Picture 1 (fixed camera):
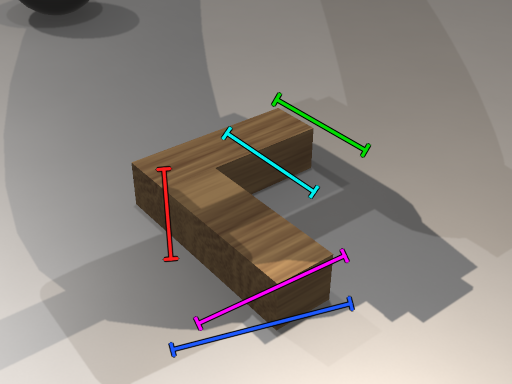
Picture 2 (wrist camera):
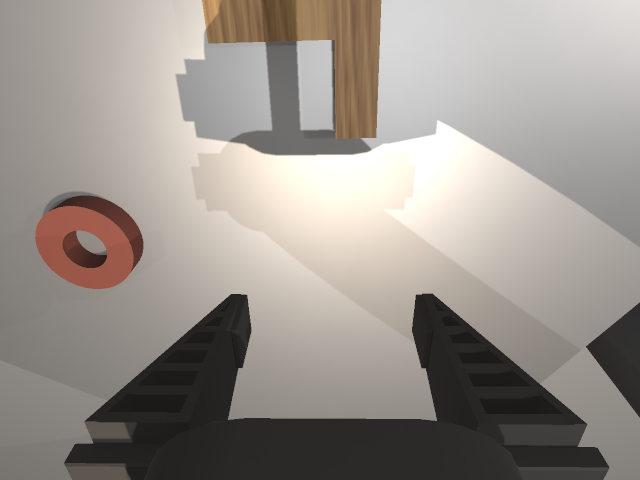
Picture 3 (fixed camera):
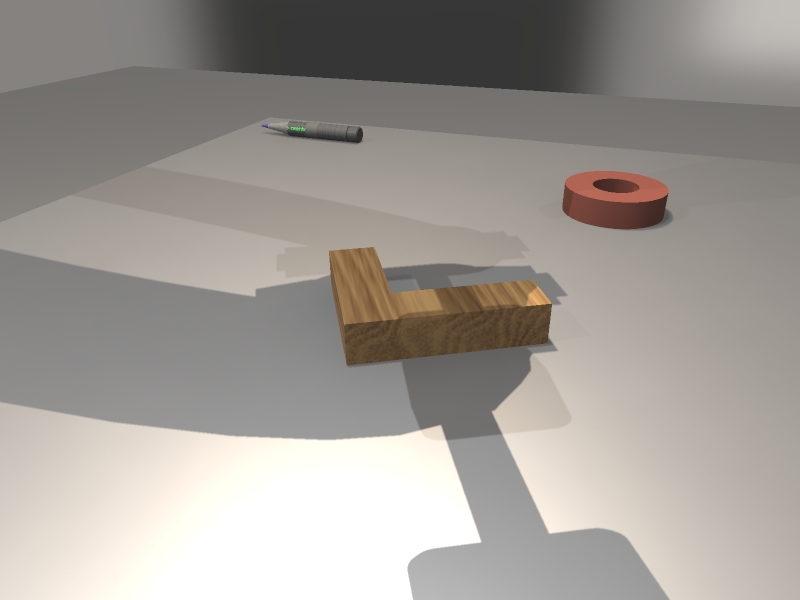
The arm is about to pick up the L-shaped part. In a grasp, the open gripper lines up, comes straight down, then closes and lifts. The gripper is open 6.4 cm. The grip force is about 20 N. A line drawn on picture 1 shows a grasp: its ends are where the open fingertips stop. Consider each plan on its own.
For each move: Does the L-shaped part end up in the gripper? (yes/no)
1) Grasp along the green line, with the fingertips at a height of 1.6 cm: no
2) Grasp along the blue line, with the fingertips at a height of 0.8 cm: no
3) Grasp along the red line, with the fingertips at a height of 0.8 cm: no
